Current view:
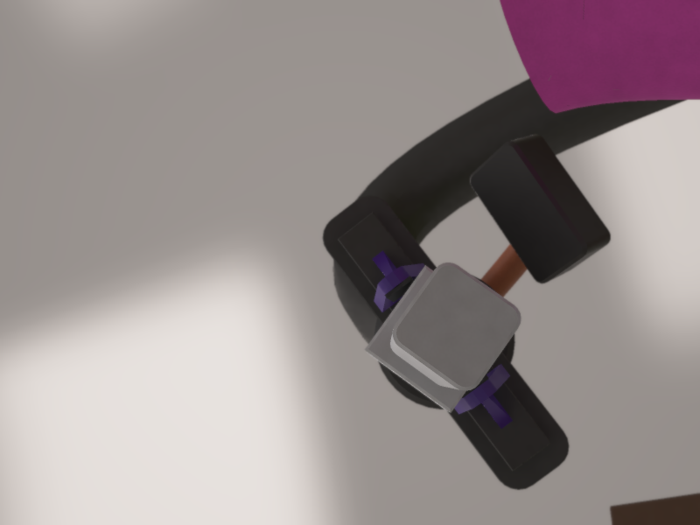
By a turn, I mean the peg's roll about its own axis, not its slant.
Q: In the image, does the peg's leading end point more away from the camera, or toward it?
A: Toward

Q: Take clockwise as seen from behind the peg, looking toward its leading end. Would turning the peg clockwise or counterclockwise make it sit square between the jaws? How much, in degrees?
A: 17.4° counterclockwise

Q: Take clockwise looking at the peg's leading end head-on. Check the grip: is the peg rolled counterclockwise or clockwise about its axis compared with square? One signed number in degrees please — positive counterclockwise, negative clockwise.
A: 17.4
